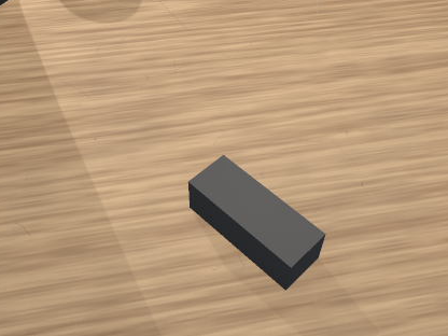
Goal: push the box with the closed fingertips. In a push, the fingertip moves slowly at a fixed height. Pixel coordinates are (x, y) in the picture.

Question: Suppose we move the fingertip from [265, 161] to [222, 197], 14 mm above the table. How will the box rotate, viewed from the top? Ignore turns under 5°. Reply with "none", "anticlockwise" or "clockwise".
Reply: anticlockwise
